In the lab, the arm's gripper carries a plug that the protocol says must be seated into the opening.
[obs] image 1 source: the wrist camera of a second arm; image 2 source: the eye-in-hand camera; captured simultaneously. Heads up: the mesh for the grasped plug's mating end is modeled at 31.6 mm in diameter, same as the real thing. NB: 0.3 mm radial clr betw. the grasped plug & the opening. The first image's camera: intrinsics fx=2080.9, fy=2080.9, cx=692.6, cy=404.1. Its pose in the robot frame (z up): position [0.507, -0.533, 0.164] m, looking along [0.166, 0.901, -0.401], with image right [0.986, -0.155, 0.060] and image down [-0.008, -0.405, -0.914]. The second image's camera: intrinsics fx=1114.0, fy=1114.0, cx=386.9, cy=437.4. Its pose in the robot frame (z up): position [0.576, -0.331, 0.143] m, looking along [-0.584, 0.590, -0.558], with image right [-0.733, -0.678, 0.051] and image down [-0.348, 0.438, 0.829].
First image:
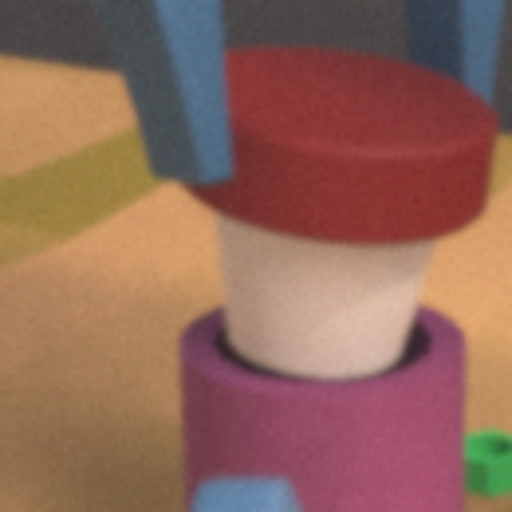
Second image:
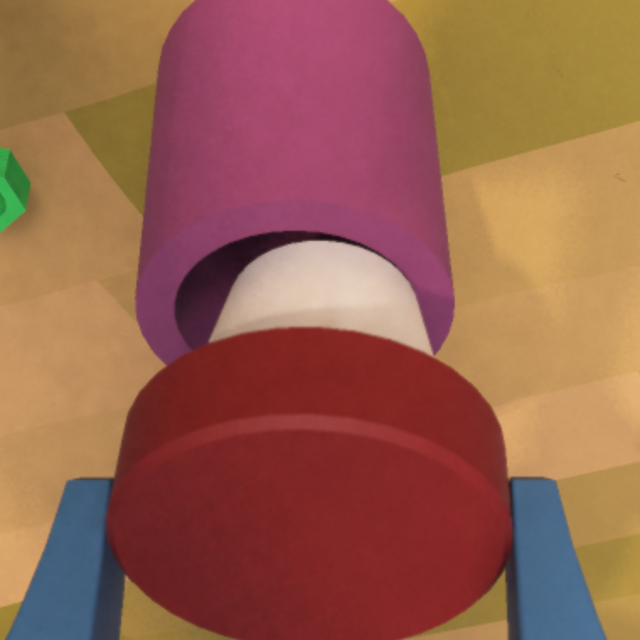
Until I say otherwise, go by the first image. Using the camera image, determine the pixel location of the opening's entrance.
[324, 340]

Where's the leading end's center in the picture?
[315, 340]

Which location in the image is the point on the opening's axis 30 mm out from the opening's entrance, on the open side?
[321, 145]

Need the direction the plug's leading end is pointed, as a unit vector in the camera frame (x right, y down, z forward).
[-0.17, 0.89, 0.42]

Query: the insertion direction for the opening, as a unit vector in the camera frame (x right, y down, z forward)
[-0.06, 0.91, 0.40]

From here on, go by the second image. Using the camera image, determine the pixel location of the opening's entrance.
[296, 316]

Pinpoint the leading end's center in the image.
[323, 314]

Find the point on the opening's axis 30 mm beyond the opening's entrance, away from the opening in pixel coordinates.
[298, 511]

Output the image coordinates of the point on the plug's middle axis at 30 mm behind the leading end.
[313, 498]

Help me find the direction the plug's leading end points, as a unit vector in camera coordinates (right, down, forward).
[0.00, -0.77, 0.64]

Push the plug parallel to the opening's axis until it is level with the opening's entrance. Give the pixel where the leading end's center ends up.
[323, 305]

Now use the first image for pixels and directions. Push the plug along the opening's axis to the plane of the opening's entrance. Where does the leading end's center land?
[315, 350]

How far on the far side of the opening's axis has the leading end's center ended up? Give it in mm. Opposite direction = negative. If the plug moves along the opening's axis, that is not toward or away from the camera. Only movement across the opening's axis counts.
-4

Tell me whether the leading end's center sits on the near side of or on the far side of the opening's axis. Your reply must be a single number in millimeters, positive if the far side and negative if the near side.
-4

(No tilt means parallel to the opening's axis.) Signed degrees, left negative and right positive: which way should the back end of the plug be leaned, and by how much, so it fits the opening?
-6°

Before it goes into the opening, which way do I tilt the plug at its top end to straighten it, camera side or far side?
Far side

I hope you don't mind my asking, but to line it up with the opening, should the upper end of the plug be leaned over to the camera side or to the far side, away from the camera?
Far side

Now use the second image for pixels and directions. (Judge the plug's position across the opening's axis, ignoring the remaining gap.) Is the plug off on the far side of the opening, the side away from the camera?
No

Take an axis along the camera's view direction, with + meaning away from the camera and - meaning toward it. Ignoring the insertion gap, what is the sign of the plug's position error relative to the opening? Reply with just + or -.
-
